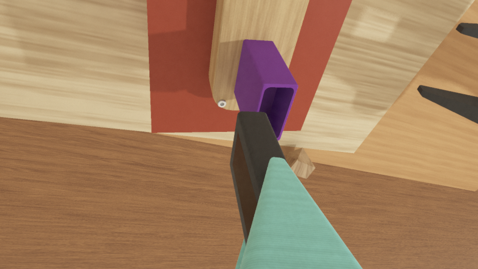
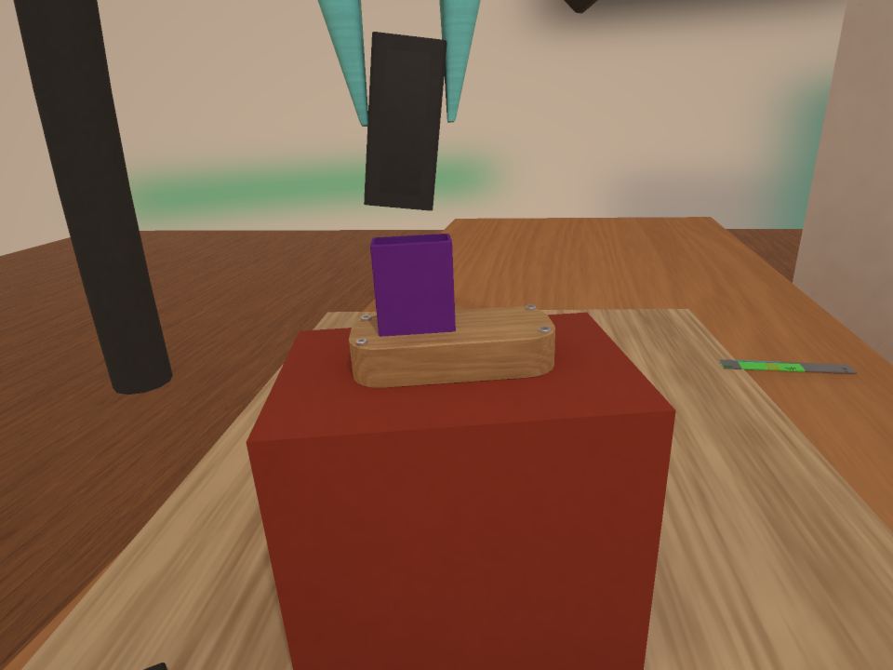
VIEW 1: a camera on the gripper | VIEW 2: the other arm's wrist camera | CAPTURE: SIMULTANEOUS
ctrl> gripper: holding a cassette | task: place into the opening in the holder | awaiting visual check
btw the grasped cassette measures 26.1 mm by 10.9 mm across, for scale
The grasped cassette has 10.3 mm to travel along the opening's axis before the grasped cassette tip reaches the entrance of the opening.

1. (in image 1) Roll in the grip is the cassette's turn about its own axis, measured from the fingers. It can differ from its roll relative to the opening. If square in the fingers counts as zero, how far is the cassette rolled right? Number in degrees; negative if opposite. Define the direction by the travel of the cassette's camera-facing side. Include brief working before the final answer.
Across its tip, its midline runs from (233, 140) to (260, 141)
Square in the fingers, that would run from (233, 140) to (260, 141)
So it's rolled about 0°
Final answer: 0
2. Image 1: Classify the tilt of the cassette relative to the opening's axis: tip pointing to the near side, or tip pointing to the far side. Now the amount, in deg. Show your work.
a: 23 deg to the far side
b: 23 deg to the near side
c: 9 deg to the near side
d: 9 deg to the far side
If it were straight, the cassette would be seen about 47° from end-on
It's seen about 38° from end-on
Its rear end leans 47 - 38 = 9° to the near side, so its tip points to the far side
Final answer: d
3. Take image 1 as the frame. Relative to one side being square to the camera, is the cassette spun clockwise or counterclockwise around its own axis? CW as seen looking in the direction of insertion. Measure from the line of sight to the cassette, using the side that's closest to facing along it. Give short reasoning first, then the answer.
Across its tip, its midline runs from (233, 140) to (260, 141)
Square to the camera, that would run from (233, 144) to (260, 136)
So it's rolled about 22° clockwise
Final answer: Clockwise
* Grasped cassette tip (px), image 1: (247, 140)
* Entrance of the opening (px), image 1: (272, 115)
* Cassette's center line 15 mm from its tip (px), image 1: (254, 166)
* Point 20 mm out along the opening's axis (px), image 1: (287, 151)
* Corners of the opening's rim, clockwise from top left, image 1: (265, 87), (295, 87), (278, 139), (251, 139)
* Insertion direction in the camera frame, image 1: [-0.19, -0.68, 0.70]
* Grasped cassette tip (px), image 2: (398, 206)
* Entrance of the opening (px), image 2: (411, 239)
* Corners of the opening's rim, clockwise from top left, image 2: (375, 237), (446, 233), (448, 240), (373, 245)
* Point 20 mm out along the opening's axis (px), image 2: (407, 184)
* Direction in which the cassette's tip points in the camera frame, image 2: [-0.09, 0.95, 0.31]
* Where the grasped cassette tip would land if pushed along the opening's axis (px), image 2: (400, 233)
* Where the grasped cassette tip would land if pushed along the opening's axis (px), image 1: (241, 122)
